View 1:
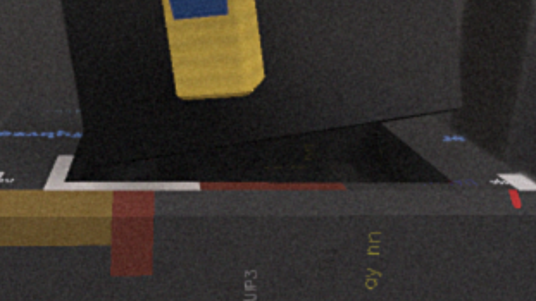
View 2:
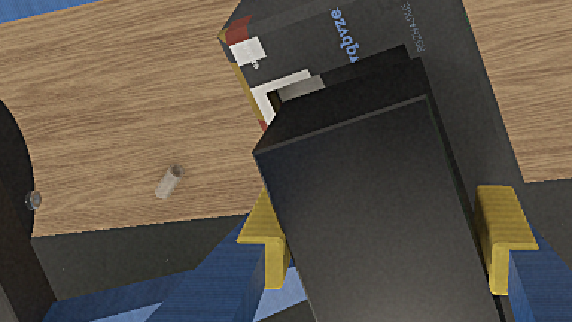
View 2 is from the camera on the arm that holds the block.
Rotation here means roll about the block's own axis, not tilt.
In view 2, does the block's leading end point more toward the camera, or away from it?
Away
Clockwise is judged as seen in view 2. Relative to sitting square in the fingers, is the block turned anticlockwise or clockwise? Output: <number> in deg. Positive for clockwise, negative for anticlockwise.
-21
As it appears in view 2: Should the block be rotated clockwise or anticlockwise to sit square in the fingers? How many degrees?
Clockwise, 21°
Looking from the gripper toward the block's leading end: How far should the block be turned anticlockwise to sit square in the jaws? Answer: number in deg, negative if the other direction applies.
-21
